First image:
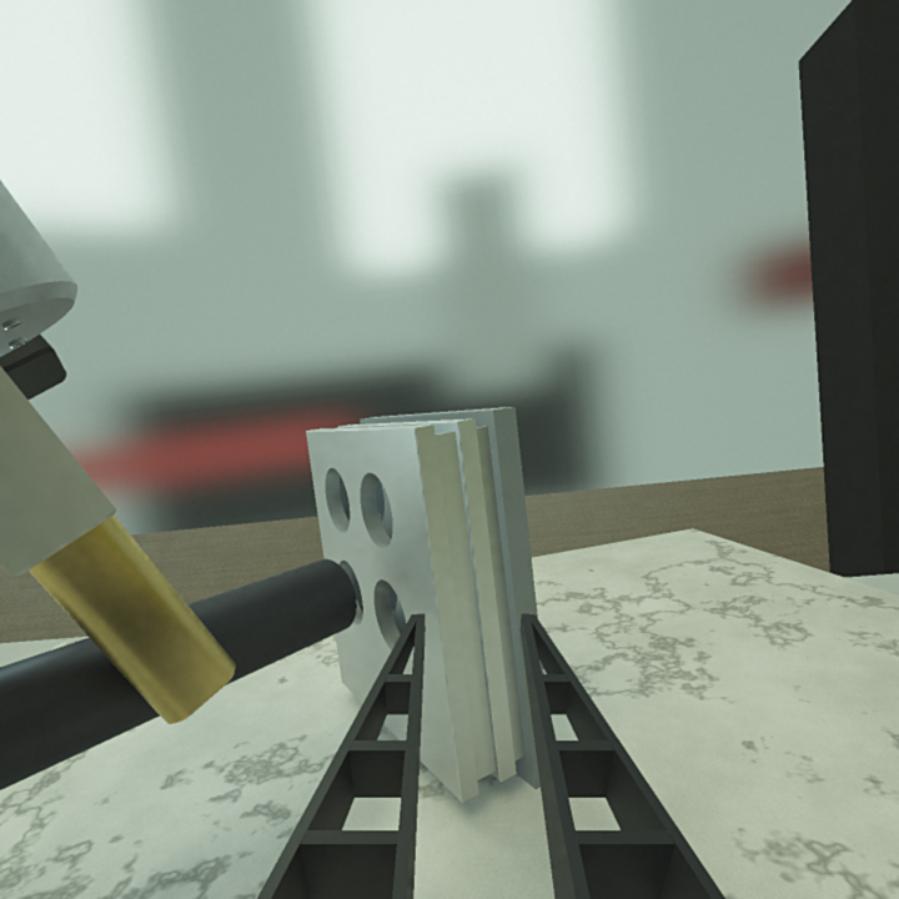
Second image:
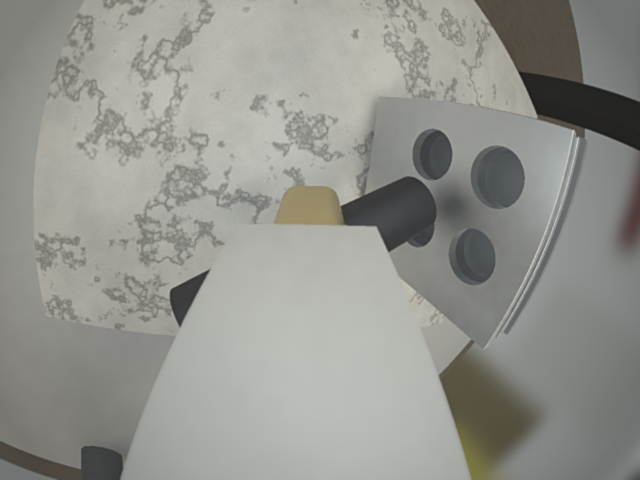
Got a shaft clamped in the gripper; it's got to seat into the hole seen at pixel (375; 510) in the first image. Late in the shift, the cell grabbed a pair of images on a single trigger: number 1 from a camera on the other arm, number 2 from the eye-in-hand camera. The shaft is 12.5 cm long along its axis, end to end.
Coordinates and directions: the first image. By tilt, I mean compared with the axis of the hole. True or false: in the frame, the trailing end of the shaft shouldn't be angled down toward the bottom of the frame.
True
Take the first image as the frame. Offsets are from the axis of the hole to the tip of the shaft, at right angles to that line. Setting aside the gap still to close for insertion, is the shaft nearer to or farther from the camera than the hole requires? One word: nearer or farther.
farther
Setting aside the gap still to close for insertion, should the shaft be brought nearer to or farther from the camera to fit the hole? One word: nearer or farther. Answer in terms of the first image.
nearer
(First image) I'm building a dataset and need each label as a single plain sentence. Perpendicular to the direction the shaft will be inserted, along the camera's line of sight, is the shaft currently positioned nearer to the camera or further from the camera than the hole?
It is positioned further from the camera.
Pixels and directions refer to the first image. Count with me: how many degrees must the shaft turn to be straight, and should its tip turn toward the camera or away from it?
19 degrees, toward the camera.
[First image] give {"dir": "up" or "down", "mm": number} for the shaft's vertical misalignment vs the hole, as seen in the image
{"dir": "down", "mm": 28}
